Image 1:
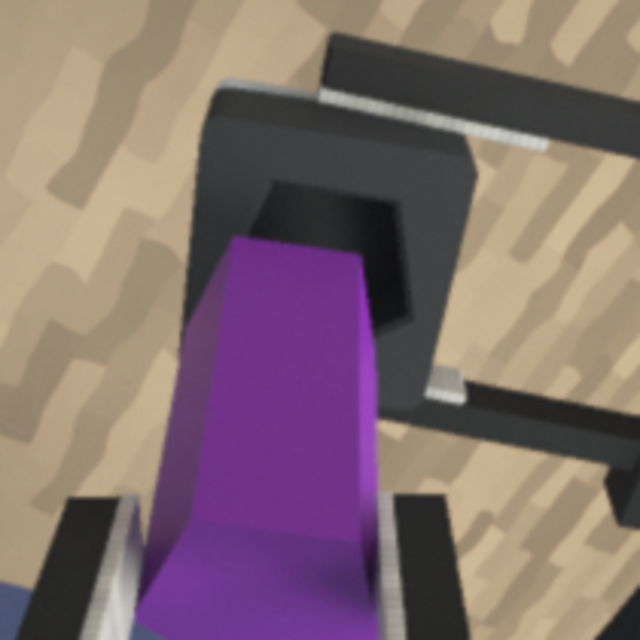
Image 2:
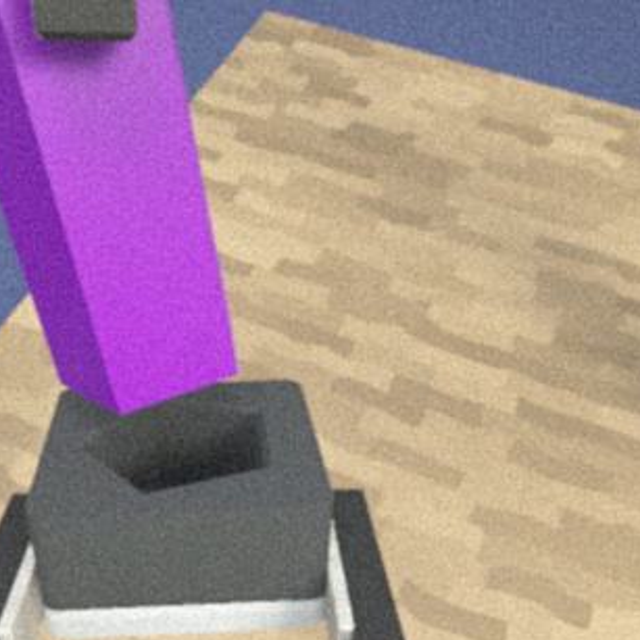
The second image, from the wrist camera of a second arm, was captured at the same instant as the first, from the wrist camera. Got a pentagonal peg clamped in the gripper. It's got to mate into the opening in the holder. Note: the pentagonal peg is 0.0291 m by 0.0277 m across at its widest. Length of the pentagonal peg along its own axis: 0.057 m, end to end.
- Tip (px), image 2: (156, 365)

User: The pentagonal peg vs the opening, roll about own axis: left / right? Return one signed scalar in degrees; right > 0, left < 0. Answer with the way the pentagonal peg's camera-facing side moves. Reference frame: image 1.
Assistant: 0.1
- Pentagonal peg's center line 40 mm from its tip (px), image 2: (81, 77)
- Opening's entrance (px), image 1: (320, 275)
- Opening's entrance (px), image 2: (180, 438)
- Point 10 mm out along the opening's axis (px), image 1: (319, 301)
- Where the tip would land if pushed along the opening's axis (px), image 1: (287, 289)
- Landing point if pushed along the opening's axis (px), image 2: (160, 424)
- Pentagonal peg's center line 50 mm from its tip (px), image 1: (265, 563)

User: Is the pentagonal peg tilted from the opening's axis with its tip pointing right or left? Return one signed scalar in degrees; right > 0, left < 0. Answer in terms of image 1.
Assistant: 0.6
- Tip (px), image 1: (284, 318)

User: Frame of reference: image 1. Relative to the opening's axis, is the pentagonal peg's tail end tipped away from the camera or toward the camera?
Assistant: Away

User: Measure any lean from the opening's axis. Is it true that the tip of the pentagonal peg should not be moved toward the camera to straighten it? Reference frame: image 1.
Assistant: Yes

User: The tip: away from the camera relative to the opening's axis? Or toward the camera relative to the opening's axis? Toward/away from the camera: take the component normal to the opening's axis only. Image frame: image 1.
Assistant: Away
